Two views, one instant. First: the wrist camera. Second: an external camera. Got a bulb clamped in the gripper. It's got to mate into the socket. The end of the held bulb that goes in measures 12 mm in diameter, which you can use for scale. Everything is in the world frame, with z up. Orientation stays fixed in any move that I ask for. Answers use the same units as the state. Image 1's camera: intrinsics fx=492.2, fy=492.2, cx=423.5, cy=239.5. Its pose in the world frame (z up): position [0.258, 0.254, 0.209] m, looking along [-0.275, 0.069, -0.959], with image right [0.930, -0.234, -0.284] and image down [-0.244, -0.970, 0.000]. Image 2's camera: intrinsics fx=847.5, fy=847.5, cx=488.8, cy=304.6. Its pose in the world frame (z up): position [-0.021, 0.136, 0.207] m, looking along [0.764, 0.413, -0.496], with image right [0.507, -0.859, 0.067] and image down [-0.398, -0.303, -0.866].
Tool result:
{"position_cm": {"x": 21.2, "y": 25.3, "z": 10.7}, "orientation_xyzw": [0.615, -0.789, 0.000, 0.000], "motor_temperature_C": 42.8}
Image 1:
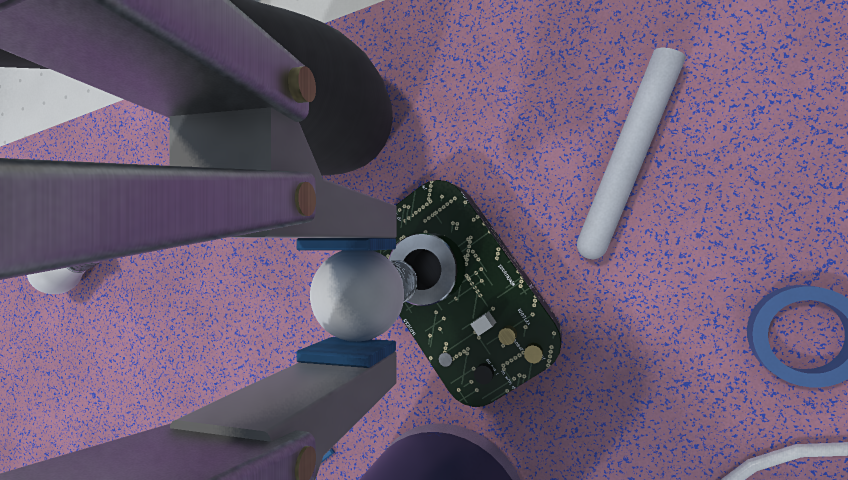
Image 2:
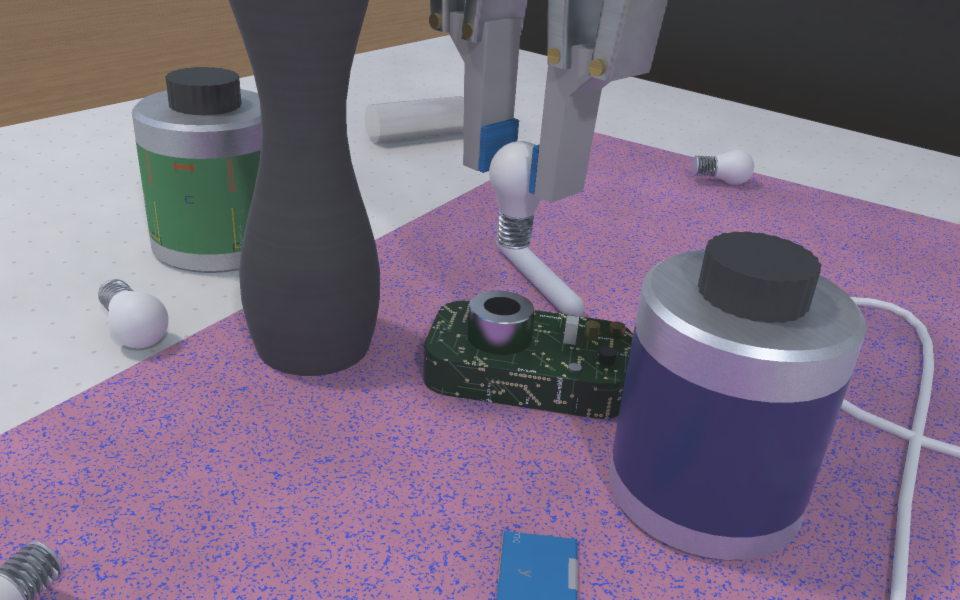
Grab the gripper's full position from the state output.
{"x": 21.2, "y": 25.3, "z": 10.7}
